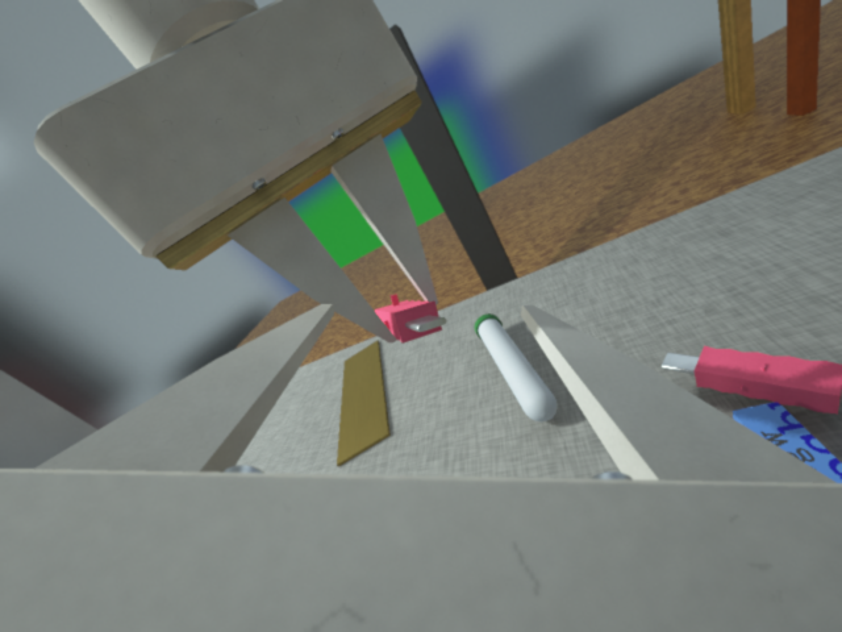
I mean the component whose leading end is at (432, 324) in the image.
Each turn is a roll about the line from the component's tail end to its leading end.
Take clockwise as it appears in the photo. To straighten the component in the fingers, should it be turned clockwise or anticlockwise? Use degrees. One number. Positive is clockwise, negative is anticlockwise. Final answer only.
-23.1

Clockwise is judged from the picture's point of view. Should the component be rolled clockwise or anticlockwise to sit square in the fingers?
Anticlockwise
